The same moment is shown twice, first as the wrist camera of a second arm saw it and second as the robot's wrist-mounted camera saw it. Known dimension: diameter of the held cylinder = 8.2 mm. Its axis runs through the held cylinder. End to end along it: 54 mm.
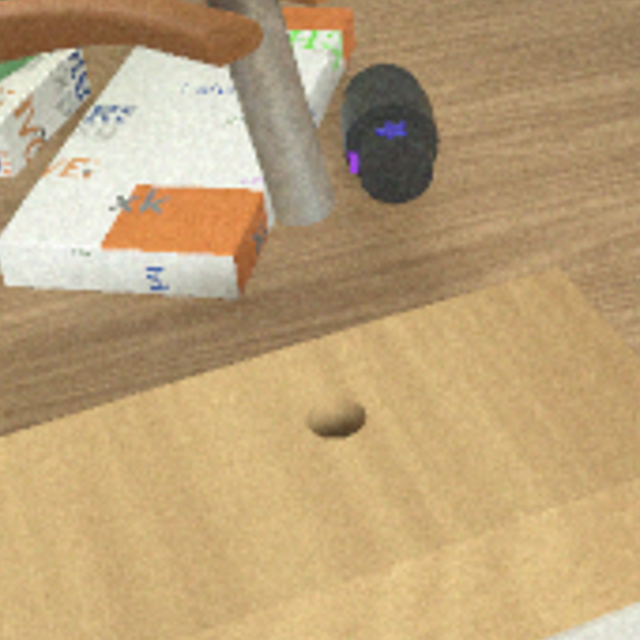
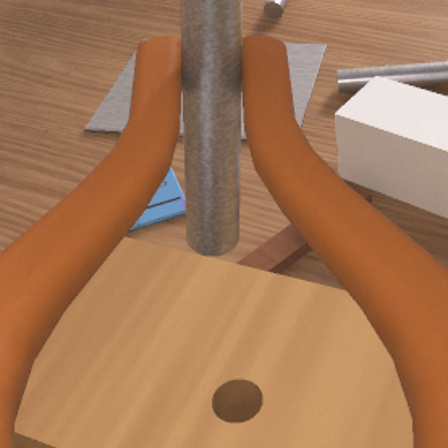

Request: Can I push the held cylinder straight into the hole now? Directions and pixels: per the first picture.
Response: Not yet. Tilt the held cylinder's back end 8.6° right, pivoting on its tip. Move the held cylinder 1.0 mm right. Then push it straight in.
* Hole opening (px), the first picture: (336, 418)
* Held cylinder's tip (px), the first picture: (305, 207)
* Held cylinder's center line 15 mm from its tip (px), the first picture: (276, 111)
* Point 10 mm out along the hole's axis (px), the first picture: (330, 367)
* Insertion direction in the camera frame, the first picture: [0.06, 0.71, 0.70]
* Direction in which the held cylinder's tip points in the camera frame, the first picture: [0.21, 0.67, 0.71]
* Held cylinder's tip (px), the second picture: (212, 236)
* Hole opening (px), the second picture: (237, 400)
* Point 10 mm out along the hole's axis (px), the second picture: (230, 359)
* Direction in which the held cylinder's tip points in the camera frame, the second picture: [0.00, 0.86, 0.51]
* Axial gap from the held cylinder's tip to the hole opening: 37.5 mm
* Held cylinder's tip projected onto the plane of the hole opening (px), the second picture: (240, 404)
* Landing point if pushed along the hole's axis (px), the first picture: (329, 417)
